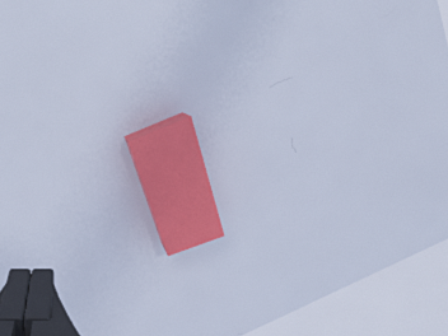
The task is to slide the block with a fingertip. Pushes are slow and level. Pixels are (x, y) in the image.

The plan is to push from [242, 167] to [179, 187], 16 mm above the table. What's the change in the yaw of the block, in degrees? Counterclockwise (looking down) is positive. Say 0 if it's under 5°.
0
